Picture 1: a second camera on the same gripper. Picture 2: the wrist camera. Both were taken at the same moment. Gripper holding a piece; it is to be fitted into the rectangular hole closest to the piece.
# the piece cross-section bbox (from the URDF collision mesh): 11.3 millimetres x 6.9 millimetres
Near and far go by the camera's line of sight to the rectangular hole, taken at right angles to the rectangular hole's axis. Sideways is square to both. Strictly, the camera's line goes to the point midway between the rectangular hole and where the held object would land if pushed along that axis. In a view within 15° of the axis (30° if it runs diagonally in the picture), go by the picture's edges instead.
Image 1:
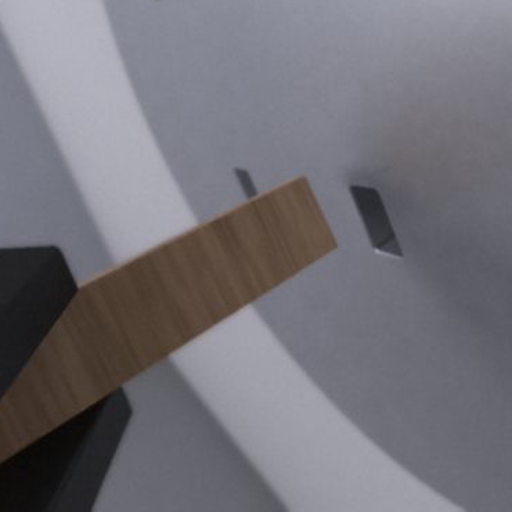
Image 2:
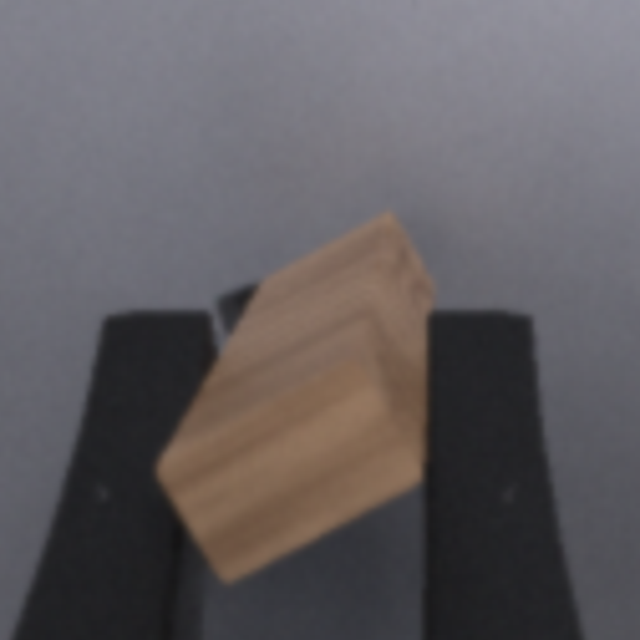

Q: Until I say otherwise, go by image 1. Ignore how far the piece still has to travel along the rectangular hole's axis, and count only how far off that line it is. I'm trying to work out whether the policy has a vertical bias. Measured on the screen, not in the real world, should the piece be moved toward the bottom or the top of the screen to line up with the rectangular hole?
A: Bottom

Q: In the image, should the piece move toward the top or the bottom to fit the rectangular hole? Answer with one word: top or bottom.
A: bottom

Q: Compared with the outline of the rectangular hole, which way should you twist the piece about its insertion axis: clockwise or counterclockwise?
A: Twist it clockwise.

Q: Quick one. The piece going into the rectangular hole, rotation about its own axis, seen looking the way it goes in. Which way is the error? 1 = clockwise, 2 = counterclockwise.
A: 2

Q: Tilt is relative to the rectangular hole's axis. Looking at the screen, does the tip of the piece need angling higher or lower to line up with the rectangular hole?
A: Higher

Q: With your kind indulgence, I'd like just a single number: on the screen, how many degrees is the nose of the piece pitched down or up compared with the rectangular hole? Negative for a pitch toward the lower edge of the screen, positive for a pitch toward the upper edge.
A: -3°

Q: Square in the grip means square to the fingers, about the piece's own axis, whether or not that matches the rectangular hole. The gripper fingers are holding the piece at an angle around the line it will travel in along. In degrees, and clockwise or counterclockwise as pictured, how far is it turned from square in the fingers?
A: 29 degrees, counterclockwise
